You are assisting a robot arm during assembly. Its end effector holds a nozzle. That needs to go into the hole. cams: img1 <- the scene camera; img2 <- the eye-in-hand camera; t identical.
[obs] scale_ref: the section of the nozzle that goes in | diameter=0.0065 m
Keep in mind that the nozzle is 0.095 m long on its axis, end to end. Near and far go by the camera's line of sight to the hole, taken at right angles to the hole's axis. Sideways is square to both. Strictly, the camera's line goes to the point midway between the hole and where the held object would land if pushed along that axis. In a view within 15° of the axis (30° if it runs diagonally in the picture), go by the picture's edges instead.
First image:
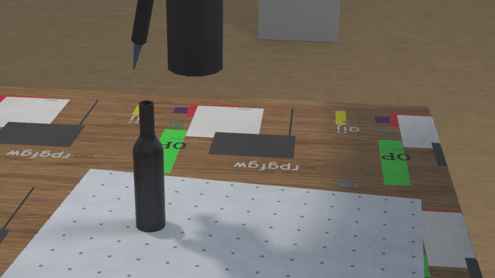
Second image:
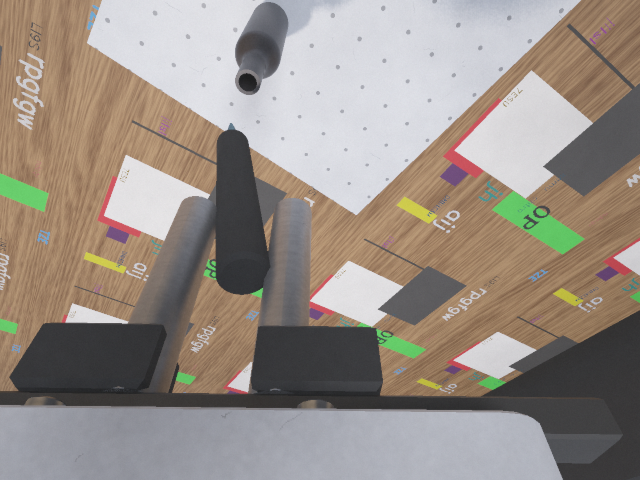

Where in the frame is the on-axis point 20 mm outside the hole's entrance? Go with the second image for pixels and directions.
x=240, y=101
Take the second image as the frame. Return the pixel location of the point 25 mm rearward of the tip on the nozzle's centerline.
x=233, y=147
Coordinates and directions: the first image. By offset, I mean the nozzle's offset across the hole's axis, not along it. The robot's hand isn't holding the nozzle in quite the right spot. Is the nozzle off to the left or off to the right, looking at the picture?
It's off to the left.
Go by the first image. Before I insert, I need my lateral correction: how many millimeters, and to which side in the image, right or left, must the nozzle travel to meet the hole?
7.7 mm, right
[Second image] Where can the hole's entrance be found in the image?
x=247, y=82
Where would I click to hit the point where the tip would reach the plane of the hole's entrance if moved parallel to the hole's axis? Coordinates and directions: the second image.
x=241, y=98
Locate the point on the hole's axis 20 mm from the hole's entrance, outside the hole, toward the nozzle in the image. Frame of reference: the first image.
x=145, y=76
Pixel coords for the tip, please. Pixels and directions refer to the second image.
x=231, y=124
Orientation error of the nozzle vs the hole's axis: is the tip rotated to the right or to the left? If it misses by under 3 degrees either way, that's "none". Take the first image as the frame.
Left
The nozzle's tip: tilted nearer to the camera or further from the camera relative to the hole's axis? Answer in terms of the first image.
Further
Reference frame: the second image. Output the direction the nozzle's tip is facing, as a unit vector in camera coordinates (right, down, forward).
[-0.21, -0.55, 0.81]
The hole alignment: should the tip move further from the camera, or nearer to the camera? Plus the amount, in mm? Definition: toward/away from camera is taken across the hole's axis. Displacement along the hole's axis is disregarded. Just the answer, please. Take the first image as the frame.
1.2 mm nearer
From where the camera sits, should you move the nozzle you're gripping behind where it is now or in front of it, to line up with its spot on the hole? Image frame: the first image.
In front
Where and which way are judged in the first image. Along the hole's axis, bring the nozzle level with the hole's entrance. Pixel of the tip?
x=135, y=102
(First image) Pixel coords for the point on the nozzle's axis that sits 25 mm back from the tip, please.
x=139, y=37
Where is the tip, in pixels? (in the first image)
x=133, y=69
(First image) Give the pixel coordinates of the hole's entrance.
x=146, y=103
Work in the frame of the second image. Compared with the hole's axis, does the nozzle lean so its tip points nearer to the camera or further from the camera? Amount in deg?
11.9 degrees further
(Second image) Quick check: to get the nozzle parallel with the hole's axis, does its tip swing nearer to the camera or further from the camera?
Nearer
